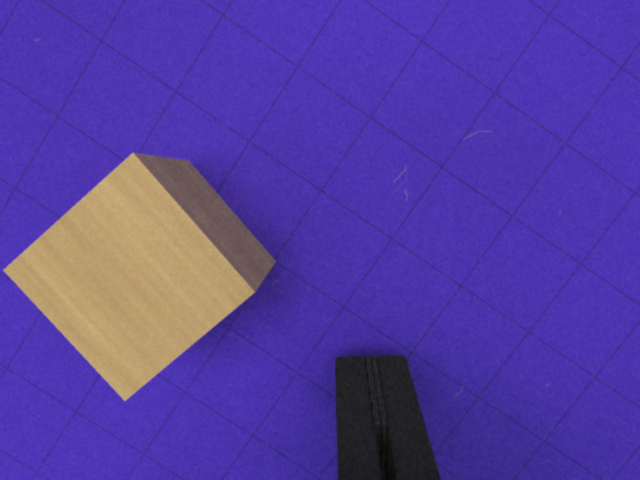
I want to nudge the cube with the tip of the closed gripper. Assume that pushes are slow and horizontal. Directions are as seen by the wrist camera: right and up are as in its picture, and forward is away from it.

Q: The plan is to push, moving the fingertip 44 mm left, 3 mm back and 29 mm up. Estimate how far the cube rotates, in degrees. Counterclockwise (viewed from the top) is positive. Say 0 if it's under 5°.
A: 0

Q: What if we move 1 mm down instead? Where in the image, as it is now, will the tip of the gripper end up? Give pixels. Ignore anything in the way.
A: (370, 390)

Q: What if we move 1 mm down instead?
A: (370, 389)
